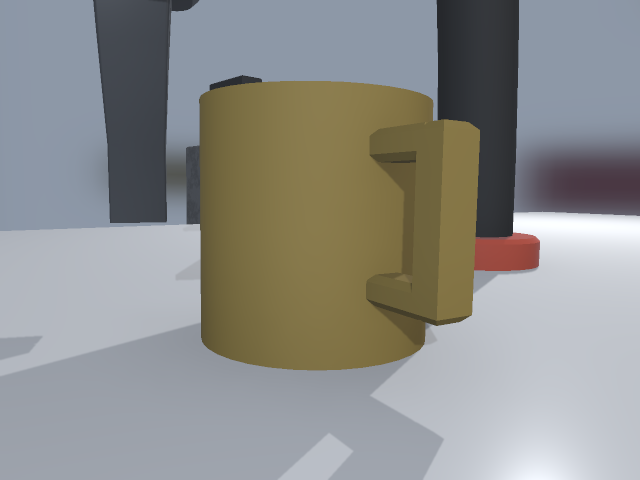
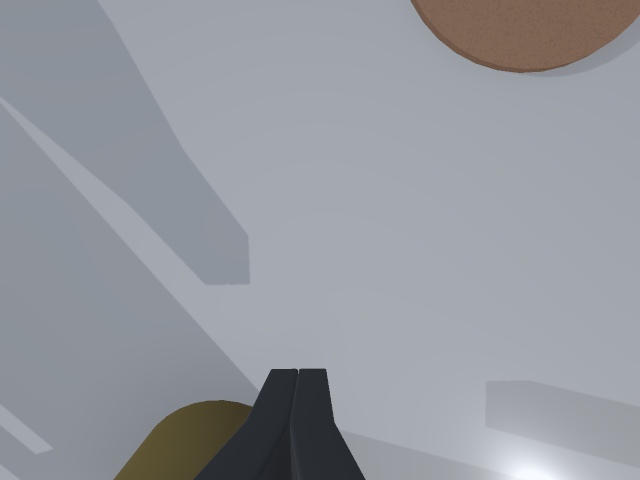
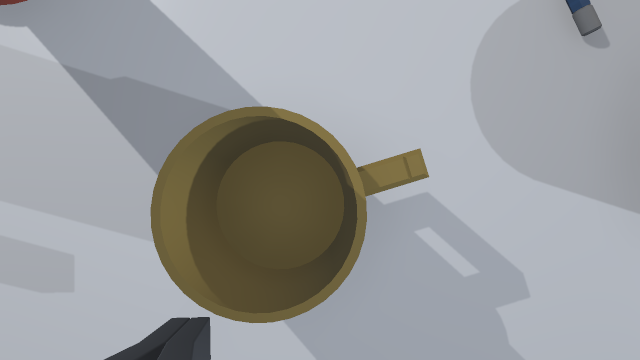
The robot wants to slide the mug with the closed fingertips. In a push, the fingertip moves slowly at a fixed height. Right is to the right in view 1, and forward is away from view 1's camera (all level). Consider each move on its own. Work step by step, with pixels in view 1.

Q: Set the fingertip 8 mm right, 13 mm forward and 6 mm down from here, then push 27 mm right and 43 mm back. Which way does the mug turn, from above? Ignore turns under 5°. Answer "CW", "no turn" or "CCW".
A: Center of mass: (323, 240)
Path: (170, 234) to (213, 246)
Looking along the push, its line passes 33 mm right of the center of mass.
Pushing on the right turns it counterclockwise.
Answer: CCW

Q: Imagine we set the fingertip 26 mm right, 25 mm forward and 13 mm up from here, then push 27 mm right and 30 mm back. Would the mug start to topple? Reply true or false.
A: Center of mass: (323, 240)
Path: (219, 189) to (274, 190)
The push is 50 mm up, and the edge of the base is 32 mm past the center of mass.
Tipping takes table friction over about 0.6, and most tables have less.
Answer: false

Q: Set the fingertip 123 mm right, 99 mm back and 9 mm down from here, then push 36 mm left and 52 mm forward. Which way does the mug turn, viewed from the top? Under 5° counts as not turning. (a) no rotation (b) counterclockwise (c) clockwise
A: Center of mass: (323, 240)
Path: (584, 307) to (376, 266)
Looking along the push, its line passes 1 mm right of the center of mass.
That leaves almost no lever to turn it.
Answer: a
